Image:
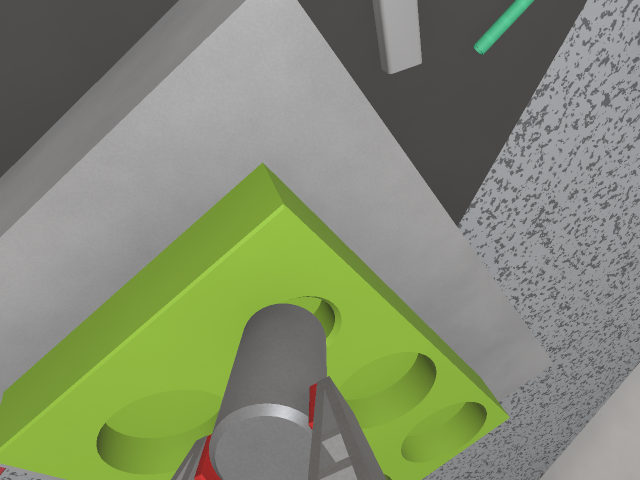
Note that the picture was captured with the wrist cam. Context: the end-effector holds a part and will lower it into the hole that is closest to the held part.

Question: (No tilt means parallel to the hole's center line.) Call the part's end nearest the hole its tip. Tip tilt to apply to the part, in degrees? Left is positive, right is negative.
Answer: +13°
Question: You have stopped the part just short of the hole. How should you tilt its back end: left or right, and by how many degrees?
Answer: Right, 13°
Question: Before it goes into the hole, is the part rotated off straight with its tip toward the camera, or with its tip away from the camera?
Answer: It's rotated with its tip away from the camera.
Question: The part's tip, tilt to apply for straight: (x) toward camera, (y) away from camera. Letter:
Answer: x
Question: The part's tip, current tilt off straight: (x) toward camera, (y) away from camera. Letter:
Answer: y
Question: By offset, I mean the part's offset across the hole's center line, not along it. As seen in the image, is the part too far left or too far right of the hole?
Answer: Too far left
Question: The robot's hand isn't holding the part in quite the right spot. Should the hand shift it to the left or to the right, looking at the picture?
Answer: It should shift it to the right.
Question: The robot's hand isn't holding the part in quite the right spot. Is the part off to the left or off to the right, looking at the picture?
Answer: It's off to the left.
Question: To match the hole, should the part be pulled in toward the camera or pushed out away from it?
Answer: Pushed out
